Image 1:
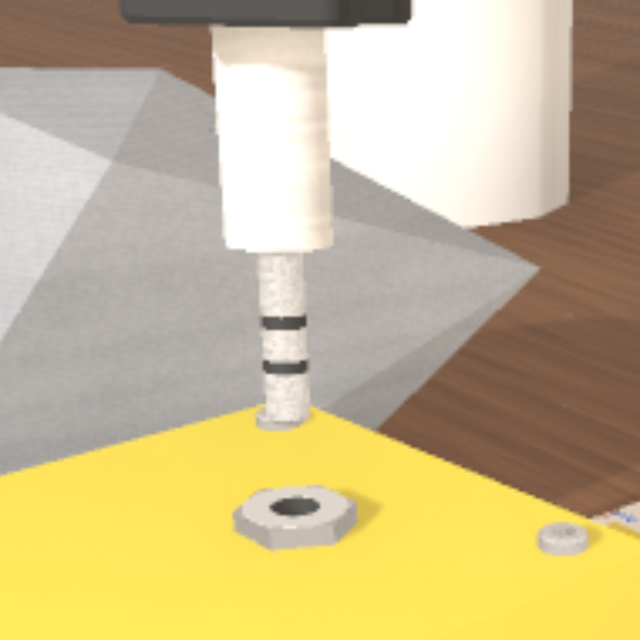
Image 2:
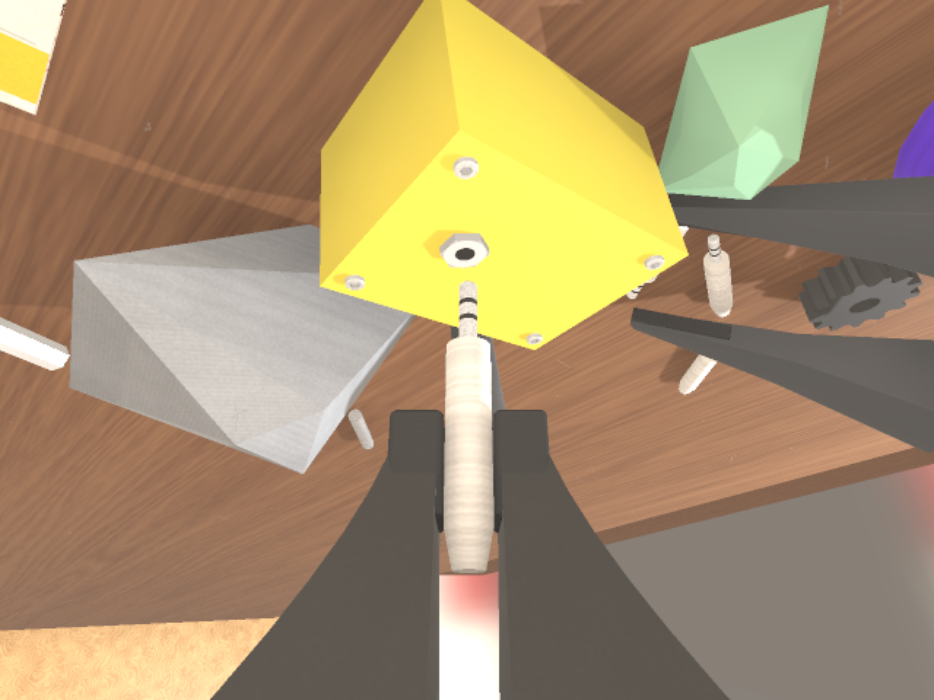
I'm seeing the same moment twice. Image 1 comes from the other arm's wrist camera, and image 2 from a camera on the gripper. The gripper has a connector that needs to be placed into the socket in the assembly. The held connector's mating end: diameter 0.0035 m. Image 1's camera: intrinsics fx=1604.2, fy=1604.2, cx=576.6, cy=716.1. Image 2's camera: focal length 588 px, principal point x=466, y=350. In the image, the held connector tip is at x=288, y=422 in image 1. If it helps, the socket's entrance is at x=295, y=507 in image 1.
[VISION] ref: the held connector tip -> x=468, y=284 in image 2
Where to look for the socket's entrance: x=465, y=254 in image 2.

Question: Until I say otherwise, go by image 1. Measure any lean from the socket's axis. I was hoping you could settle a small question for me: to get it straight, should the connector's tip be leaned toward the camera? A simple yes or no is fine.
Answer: No
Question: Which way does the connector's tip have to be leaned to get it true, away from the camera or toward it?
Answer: Away
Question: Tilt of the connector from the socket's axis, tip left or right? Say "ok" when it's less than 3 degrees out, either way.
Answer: ok
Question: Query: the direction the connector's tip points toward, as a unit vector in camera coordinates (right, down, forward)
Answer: [-0.02, 0.91, 0.41]
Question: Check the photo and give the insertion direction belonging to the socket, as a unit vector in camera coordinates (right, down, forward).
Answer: [-0.02, 0.86, 0.50]
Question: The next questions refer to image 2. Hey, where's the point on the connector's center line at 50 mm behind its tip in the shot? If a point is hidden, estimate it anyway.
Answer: x=468, y=547
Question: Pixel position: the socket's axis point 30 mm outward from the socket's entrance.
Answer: x=482, y=388
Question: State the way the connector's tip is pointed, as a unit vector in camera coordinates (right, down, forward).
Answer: [0.00, -0.89, 0.46]
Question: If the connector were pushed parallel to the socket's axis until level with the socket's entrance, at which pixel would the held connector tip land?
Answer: x=464, y=254
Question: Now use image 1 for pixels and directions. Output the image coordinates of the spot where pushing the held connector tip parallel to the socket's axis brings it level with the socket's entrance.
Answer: x=294, y=506
